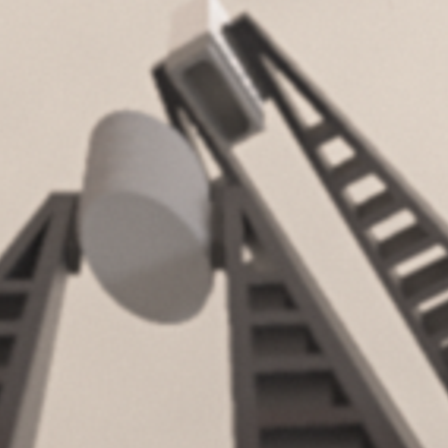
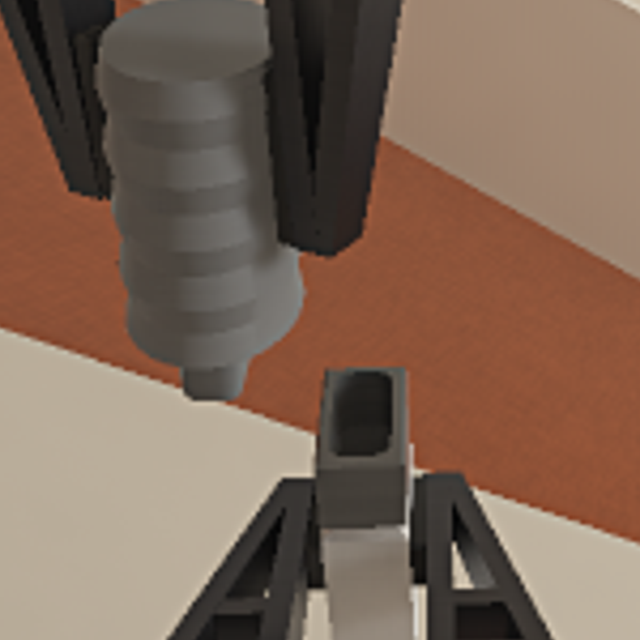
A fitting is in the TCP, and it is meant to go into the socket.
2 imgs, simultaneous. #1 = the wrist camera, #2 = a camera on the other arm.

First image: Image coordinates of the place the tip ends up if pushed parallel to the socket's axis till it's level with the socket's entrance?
(151, 140)

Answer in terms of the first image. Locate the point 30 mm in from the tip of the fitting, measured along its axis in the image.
(147, 251)

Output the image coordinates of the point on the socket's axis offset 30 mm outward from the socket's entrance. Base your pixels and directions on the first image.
(217, 187)

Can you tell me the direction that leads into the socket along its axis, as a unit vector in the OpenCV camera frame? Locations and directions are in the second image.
[-0.01, 0.83, 0.56]

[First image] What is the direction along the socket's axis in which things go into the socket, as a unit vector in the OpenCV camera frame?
[-0.07, -0.43, 0.90]

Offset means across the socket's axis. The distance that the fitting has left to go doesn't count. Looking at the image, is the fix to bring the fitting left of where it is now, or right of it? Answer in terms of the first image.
The fix is to bring it right.

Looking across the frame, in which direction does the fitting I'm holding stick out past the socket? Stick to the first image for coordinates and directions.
To the left.

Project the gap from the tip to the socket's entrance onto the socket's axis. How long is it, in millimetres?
6.7 mm

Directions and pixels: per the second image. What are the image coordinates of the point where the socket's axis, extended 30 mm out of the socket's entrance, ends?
(339, 130)

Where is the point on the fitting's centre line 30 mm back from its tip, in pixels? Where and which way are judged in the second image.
(196, 61)

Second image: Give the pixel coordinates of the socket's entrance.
(361, 412)

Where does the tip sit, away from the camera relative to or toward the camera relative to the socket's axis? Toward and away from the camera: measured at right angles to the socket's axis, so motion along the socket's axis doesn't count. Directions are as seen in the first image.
away

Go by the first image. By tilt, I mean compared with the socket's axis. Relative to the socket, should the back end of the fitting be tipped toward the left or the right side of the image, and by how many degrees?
Toward the left side, 2 degrees

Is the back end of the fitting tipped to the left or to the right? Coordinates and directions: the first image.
right

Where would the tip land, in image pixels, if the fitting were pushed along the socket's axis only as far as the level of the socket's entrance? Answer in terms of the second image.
(230, 418)

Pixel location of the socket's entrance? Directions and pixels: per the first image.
(216, 101)

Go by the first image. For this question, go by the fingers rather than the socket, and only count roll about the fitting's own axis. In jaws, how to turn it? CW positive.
+28°

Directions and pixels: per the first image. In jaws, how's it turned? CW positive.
-28°

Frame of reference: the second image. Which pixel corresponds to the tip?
(221, 361)

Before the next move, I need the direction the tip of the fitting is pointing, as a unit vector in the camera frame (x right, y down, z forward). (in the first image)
[-0.12, -0.40, 0.91]

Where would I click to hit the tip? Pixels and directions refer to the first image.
(149, 158)

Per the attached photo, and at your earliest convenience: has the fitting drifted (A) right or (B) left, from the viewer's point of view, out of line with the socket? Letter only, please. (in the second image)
B

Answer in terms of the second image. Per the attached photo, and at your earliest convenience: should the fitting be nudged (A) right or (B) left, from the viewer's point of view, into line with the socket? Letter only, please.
A
